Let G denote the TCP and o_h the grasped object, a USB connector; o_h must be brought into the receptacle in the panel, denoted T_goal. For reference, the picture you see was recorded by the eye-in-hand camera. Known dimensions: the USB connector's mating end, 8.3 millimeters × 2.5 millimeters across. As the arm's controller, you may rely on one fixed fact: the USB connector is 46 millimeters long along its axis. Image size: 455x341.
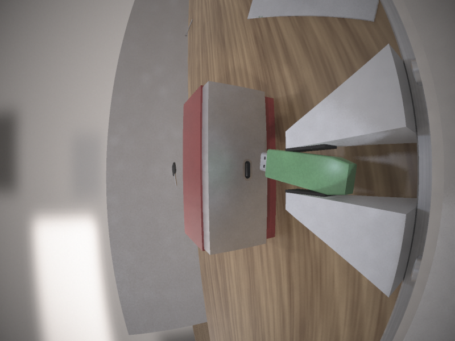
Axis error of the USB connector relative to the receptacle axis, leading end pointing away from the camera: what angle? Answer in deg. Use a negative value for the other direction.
-0.7

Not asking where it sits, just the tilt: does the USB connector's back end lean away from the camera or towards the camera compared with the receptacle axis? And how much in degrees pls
Away, 0.7°

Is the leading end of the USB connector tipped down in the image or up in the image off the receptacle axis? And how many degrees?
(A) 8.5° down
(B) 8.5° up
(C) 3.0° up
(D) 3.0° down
B

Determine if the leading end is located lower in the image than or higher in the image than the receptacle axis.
Higher

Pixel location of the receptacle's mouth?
x=247, y=169

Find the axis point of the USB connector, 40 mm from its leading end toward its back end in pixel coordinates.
x=336, y=176

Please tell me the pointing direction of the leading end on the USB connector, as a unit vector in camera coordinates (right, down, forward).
[-0.45, -0.15, 0.88]

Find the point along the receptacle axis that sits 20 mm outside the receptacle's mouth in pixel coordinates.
x=271, y=169

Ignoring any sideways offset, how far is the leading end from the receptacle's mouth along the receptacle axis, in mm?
13.3 mm

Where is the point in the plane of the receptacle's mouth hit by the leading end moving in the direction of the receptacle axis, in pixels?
x=247, y=162

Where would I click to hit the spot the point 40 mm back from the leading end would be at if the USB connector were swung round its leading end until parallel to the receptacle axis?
x=335, y=157
